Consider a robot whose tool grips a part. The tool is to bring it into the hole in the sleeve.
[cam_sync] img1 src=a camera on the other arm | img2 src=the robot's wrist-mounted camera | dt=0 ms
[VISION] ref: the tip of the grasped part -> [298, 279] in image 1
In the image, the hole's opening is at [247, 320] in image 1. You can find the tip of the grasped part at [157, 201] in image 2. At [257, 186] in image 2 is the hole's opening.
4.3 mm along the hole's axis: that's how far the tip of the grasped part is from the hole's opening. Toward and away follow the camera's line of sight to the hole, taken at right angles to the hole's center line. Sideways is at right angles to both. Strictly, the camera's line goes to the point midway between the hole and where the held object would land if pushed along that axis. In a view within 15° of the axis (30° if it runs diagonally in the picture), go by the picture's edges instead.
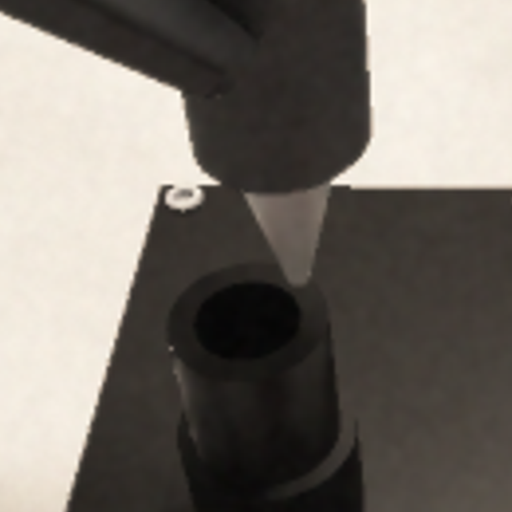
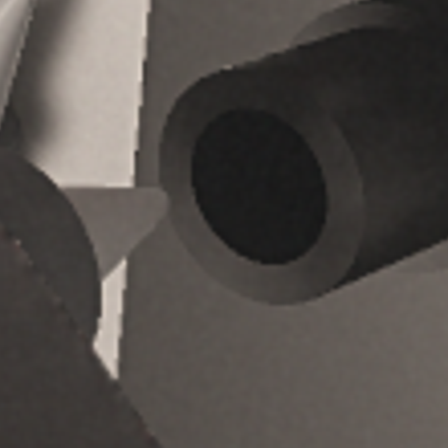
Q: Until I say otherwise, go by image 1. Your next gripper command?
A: Shift the part 6 mm left and 1 mm to the near side. Then guide it straight in.
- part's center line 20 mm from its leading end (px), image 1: [280, 125]
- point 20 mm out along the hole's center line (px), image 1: [221, 179]
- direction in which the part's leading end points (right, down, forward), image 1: [0.13, 0.63, 0.77]
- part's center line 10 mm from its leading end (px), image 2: [77, 235]
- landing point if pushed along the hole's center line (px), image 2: [189, 189]
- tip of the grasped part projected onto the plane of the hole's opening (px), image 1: [302, 307]
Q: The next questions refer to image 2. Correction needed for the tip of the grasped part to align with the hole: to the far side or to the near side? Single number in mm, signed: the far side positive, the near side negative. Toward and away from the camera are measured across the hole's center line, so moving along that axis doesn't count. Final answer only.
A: -6
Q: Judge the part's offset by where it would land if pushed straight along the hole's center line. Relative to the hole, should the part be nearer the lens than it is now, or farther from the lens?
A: Nearer
